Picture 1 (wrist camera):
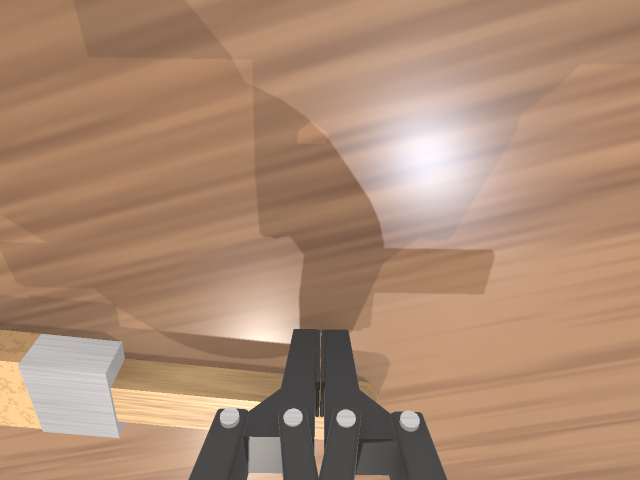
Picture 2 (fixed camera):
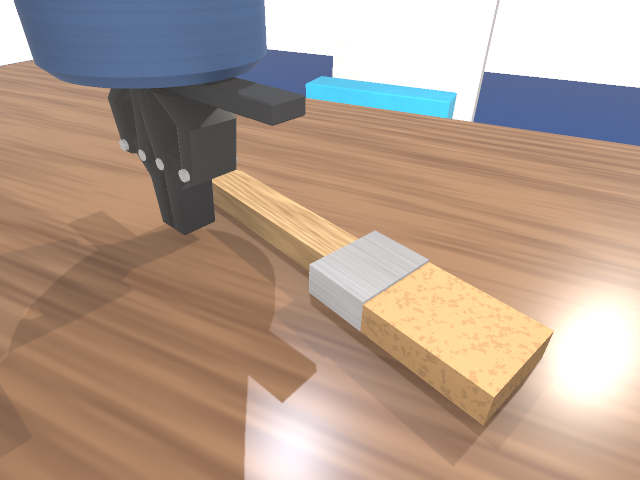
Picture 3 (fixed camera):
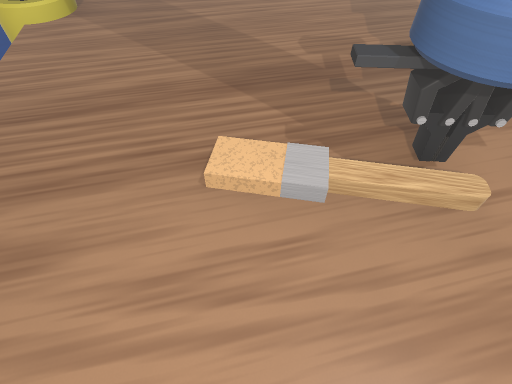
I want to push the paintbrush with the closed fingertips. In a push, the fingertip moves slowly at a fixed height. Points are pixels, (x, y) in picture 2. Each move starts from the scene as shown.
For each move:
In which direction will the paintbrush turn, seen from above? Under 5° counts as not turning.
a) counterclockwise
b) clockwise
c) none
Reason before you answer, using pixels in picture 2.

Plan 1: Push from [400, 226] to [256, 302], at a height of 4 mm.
Center of mass: [346, 262]
Looking along the push, its line passes 5 mm right of the center of mass.
Pushing on the right turns it counterclockwise.
Answer: a

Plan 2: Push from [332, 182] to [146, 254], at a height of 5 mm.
Center of mass: [346, 262]
Looking along the push, its line passes 56 mm right of the center of mass.
Pushing on the right turns it counterclockwise.
Answer: a

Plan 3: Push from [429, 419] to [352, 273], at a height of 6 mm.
Center of mass: [346, 262]
The line of the push goes through the center of mass.
The fingertip meets that side 63° from head-on, so it slides along it, and the force ends up right of the center of mass.
That turns it counterclockwise.
Answer: a

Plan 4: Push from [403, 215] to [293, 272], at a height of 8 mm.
Center of mass: [346, 262]
Looking along the push, its line passes 7 mm right of the center of mass.
Pushing on the right turns it counterclockwise.
Answer: a

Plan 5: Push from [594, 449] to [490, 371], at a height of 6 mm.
Center of mass: [346, 262]
The line of the push goes through the center of mass.
That leaves almost no lever to turn it.
Answer: c
